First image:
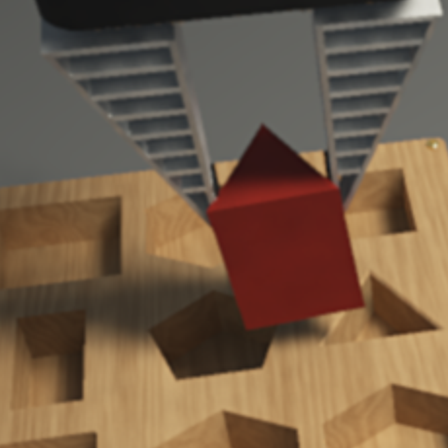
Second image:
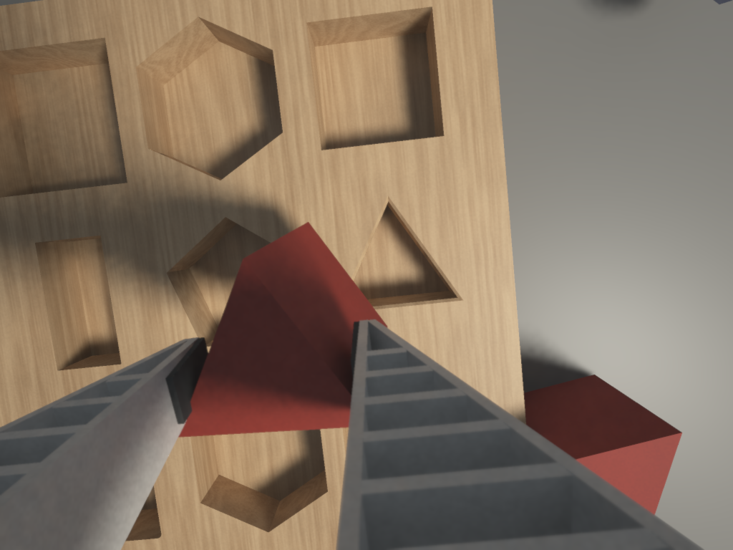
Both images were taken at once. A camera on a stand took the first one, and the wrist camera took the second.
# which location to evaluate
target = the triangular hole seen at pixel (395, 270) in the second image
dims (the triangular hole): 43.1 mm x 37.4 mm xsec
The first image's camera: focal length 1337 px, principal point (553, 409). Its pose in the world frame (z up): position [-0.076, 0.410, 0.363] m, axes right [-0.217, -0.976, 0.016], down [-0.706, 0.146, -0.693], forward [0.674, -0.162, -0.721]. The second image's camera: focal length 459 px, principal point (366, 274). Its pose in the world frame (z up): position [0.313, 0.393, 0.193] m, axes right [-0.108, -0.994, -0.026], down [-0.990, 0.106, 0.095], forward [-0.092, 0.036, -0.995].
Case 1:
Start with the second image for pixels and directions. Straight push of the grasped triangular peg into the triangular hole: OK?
No. Swing the grasped triangular peg's back end 3 degrees right and 8 degrees toward the top of the picture, pivoting on its leading end. Shift the grasped triangular peg 25 mm right and 7 mm toward the top of the picture. Then slide it straight in.
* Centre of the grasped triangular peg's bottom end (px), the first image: (302, 293)
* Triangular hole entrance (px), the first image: (377, 313)
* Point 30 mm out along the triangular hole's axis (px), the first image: (371, 251)
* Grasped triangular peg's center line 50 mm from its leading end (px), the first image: (274, 193)
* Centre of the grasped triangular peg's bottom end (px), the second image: (319, 296)
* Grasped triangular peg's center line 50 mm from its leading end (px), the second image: (276, 359)
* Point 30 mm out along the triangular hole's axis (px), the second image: (399, 278)
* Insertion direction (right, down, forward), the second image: [0.03, -0.09, 1.00]
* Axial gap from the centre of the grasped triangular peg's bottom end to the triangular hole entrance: 18 mm
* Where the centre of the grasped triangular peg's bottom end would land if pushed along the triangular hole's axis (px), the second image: (325, 289)
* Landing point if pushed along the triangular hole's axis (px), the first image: (308, 330)

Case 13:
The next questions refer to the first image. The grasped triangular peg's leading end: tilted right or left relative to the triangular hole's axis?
Right

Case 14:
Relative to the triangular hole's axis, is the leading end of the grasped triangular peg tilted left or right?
Right
